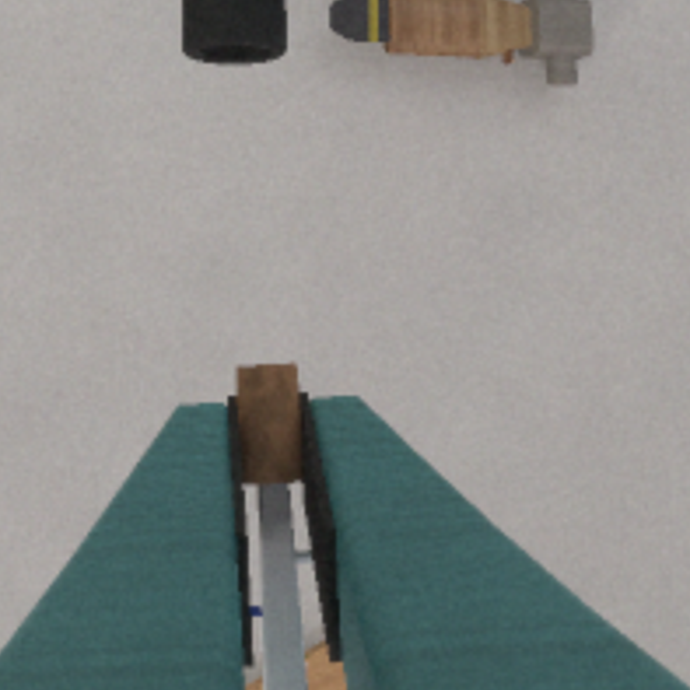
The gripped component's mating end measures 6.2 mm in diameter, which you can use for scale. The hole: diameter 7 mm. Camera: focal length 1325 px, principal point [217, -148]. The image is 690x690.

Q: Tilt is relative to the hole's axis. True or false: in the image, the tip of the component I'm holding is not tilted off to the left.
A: False
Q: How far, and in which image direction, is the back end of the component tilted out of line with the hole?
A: 2.8° to the right
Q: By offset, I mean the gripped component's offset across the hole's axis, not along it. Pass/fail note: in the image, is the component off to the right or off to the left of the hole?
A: Off to the right
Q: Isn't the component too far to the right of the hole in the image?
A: Yes
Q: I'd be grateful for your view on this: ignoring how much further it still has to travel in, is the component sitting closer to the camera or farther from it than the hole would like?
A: farther
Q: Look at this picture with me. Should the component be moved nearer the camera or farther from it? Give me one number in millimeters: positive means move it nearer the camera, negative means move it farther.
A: +12.6 mm
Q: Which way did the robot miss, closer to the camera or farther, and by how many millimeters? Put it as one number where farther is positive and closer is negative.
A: +12.6 mm
